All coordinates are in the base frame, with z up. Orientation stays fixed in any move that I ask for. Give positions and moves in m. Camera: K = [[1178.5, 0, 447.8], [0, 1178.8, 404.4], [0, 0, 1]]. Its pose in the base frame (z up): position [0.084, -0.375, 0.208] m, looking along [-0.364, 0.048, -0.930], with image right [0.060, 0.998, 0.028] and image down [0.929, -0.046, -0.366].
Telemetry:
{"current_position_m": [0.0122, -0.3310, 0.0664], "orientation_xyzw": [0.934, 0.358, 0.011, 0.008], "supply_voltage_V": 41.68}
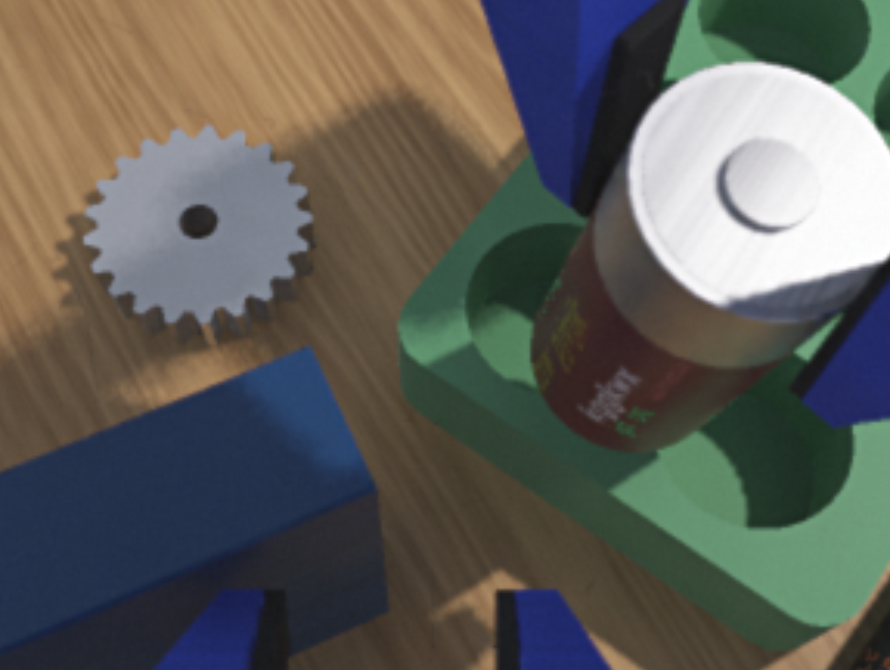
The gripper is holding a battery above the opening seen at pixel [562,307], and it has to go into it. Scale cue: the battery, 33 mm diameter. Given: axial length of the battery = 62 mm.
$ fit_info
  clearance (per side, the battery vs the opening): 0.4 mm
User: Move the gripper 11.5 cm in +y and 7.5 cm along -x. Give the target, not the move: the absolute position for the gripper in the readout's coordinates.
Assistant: [-0.0628, -0.2160, 0.0664]
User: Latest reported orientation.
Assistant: [0.934, 0.358, 0.011, 0.008]
